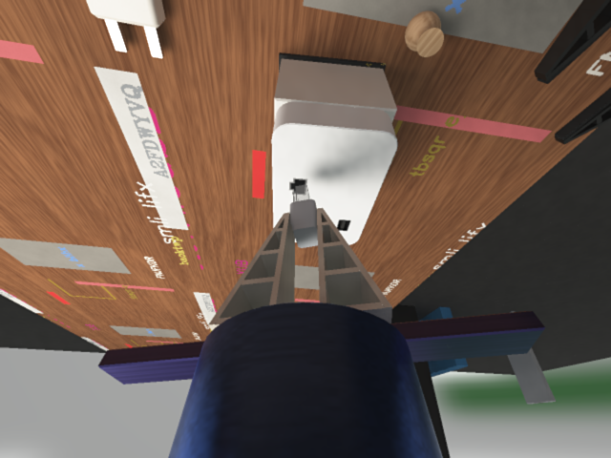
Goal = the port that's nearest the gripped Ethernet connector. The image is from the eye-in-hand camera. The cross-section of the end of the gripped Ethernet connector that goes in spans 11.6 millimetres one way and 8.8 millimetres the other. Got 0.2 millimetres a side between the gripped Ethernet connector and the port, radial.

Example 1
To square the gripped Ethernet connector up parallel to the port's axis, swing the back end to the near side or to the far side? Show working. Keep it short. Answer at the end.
Tip at (302, 192)
30 mm back along its center line: (306, 233)
If it were straight, that would be at (301, 235)
The difference has a component of 1.7 px to the near side
At about 1.17 px/mm, that's 1.7 / 1.17 = 1.5 mm
Its back end leans asin(1.5 / 30) = 3° that way, so its tip points to the far side
Answer: far side

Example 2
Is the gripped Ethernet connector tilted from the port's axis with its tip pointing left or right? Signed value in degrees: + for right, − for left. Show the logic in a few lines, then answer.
Tip at (302, 192)
30 mm back along its center line: (306, 233)
If it were straight, that would be at (301, 235)
The difference has a component of 5.2 px right
At about 1.99 px/mm, that's 5.2 / 1.99 = 2.6 mm
Its back end leans asin(2.6 / 30) = 5° that way, so its tip points left
Answer: -5

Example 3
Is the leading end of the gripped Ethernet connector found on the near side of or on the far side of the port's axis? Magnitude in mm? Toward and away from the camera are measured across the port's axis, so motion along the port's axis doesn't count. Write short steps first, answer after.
Tip at (302, 192), port at (299, 186)
Gap along the axis ≈ 13.3 mm
Pushed straight in, it lands at (303, 176)
Its miss has a component of 10.0 px to the near side
Scale that way ≈ 1.21 px/mm
Offset = 10.0 / 1.21 = 8.3 mm
Answer: 8.3 mm to the near side

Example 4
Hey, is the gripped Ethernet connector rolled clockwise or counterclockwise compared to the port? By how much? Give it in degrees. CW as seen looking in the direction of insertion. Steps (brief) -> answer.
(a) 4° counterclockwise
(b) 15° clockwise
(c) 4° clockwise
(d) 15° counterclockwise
Across its tip, its midline runs from (295, 194) to (310, 191)
Matched to the port, that would run from (295, 192) to (310, 192)
So it's rolled about 15° counterclockwise
Answer: d
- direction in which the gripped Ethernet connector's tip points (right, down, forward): [-0.07, -0.77, 0.64]
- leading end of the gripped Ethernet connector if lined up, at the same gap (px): (298, 202)
